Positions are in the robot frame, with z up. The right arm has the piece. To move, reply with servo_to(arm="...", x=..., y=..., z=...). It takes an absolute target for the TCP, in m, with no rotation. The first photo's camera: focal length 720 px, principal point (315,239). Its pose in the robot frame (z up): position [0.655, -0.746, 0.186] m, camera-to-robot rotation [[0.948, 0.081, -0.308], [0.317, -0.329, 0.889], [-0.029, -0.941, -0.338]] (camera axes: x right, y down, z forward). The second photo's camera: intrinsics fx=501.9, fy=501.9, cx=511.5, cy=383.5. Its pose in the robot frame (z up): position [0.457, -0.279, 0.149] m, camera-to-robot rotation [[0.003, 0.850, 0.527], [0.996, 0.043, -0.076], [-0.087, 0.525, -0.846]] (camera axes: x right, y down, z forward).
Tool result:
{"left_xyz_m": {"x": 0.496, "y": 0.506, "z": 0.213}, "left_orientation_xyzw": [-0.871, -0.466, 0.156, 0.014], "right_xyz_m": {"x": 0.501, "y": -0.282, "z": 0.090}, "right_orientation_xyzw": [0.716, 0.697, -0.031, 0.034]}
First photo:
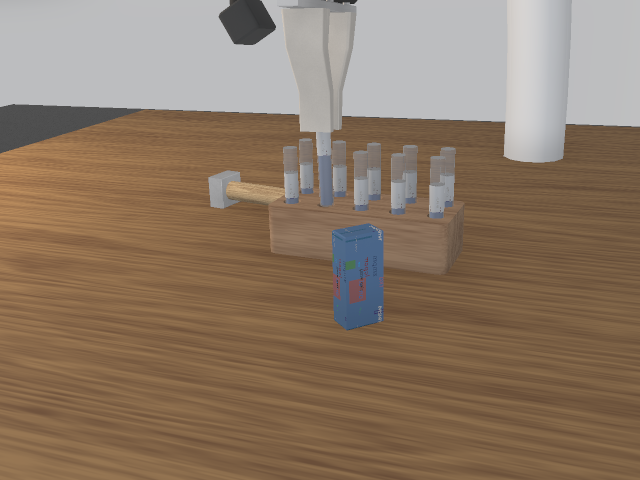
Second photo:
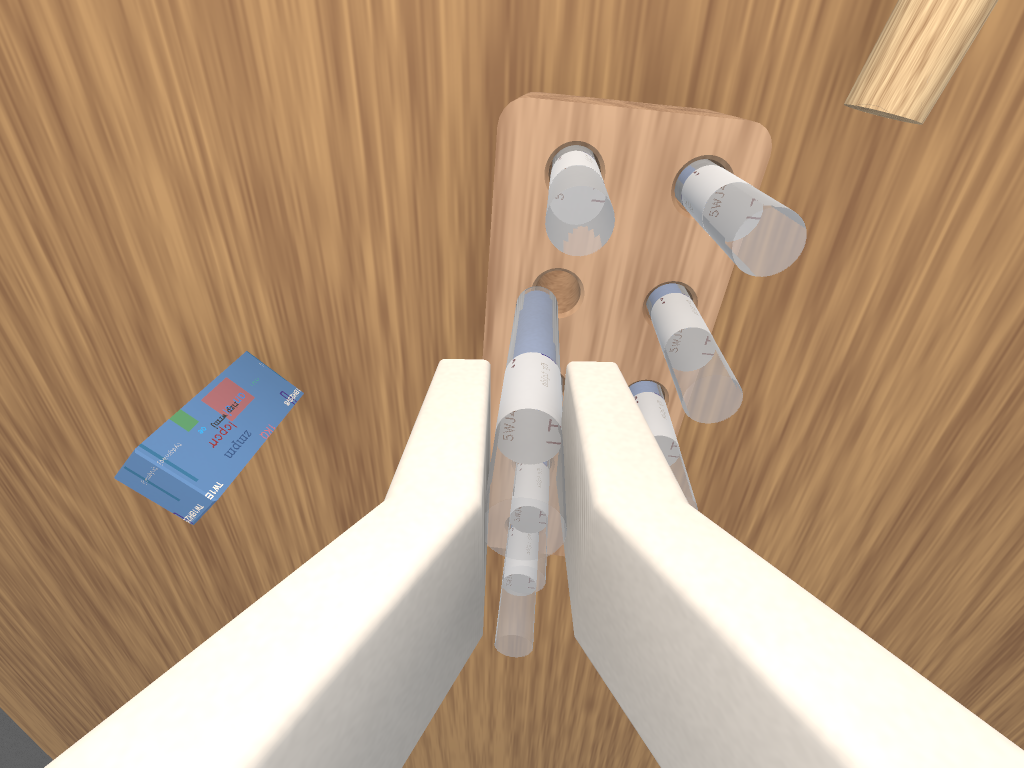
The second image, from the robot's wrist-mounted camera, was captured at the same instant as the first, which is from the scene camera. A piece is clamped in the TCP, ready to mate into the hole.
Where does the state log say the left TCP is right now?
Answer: {"x": 0.496, "y": 0.506, "z": 0.213}
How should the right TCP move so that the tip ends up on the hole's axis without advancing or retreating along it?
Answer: servo_to(arm="right", x=0.499, y=-0.277, z=0.090)
